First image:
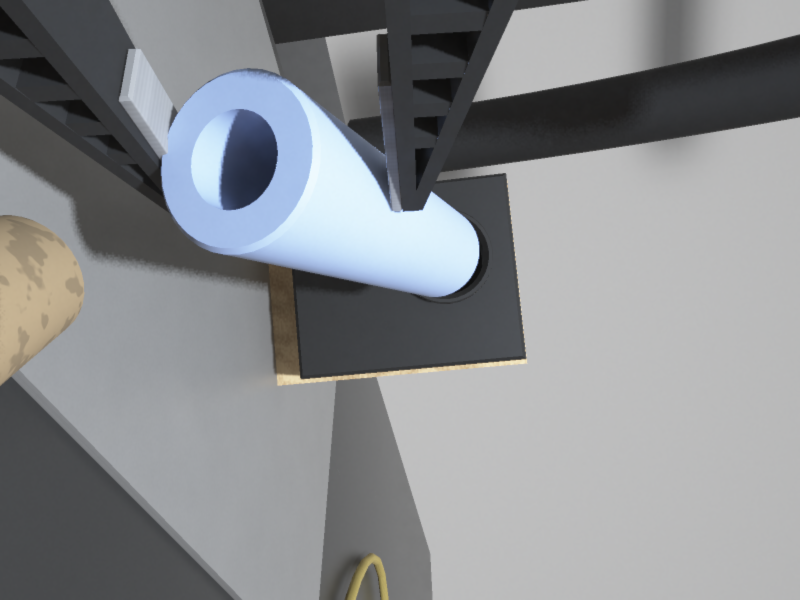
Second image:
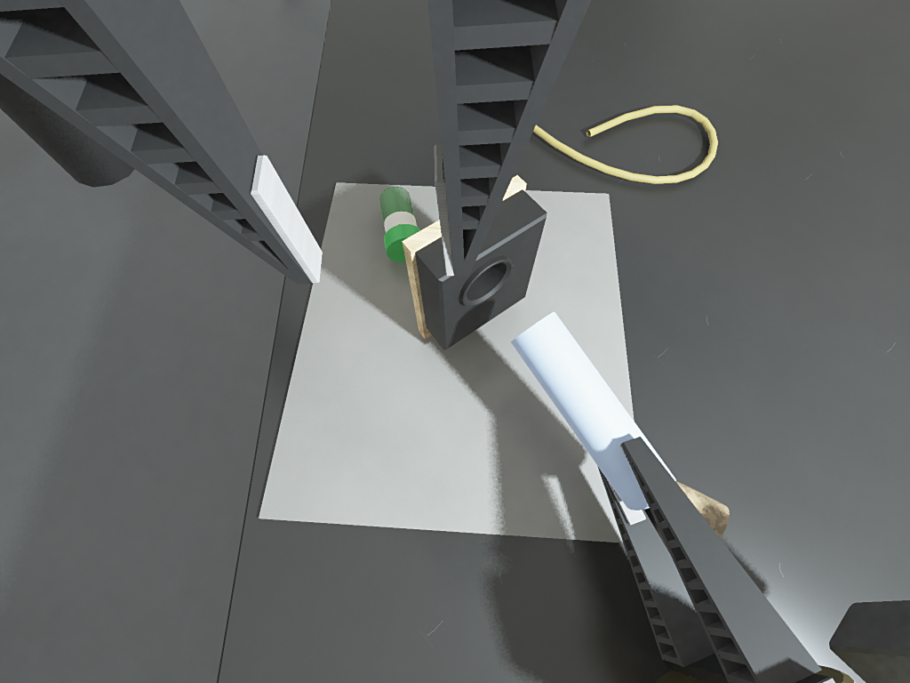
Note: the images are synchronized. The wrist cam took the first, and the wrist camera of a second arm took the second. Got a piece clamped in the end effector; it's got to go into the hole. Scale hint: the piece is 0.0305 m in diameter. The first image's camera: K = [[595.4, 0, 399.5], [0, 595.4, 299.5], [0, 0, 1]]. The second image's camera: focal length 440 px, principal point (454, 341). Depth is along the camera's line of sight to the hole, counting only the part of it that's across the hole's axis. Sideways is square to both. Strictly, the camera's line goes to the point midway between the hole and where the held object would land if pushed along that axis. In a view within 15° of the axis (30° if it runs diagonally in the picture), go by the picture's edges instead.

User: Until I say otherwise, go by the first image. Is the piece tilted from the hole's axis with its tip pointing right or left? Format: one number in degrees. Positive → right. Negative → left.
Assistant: 15
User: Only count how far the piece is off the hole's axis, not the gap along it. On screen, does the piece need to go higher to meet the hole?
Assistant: Yes
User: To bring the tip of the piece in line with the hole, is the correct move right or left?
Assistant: right
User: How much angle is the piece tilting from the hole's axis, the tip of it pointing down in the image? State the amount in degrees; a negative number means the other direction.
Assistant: -1
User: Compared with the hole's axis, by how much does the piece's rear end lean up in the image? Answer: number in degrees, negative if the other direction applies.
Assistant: -1
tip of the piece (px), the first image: (434, 252)
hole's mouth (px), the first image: (444, 255)
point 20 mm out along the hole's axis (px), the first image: (443, 247)
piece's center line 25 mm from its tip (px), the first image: (410, 240)
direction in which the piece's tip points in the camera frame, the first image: [0.34, 0.06, 0.94]
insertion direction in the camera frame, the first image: [0.09, 0.07, 0.99]
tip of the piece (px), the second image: (532, 327)
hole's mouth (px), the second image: (488, 284)
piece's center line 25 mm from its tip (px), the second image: (557, 362)
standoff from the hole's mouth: 36.6 mm
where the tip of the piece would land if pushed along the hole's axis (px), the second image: (493, 283)
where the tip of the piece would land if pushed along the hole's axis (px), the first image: (438, 266)
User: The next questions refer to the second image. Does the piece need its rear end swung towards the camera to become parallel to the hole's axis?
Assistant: yes
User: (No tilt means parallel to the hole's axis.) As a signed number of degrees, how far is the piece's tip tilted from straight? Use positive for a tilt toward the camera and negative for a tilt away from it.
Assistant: +13°
